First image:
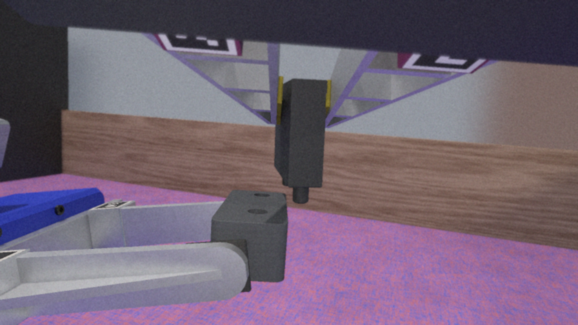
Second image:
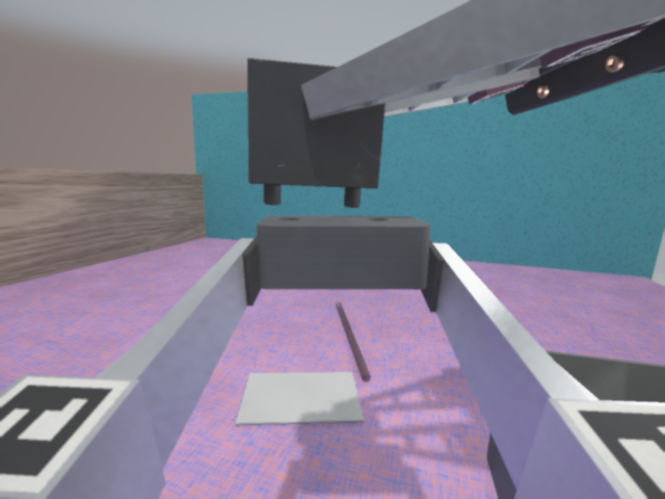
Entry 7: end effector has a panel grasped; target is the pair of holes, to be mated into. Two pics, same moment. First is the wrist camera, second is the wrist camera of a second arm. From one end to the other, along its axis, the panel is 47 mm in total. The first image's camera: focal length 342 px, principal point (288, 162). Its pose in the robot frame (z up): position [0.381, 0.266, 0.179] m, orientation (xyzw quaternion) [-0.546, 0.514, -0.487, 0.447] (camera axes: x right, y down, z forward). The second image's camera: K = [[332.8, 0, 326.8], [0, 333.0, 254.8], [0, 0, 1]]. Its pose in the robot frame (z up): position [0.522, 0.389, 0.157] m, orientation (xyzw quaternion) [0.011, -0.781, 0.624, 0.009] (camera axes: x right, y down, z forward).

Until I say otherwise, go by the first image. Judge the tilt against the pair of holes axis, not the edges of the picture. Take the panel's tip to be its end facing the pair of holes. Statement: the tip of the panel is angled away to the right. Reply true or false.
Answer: true
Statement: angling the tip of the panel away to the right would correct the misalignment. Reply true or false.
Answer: false
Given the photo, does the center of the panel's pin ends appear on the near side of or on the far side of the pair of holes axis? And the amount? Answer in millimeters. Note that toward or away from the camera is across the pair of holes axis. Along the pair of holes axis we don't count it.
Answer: far side, 8 mm
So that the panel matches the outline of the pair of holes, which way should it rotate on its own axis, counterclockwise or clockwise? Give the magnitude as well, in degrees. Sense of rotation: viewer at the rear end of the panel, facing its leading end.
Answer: clockwise, 7°
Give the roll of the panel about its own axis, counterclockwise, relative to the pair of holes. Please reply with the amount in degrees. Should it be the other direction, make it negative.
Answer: +7
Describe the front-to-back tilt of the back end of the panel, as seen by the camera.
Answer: Leaning toward the camera
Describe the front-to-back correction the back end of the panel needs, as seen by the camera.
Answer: Leaning away from the camera
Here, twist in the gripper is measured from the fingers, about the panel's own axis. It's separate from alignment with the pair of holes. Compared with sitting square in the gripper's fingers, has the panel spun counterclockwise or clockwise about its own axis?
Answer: counterclockwise
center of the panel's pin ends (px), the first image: (293, 192)
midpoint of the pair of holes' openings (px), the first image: (260, 202)
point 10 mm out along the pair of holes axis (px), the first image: (261, 178)
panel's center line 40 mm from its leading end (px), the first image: (297, 100)
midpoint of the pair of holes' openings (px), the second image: (333, 219)
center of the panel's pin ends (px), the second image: (312, 205)
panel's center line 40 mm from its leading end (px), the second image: (316, 91)
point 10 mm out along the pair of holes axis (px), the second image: (333, 189)
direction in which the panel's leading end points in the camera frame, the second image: [-0.05, 0.97, 0.26]
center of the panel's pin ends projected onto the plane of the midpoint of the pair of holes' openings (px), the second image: (312, 214)
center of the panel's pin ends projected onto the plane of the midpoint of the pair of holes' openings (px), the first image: (293, 200)
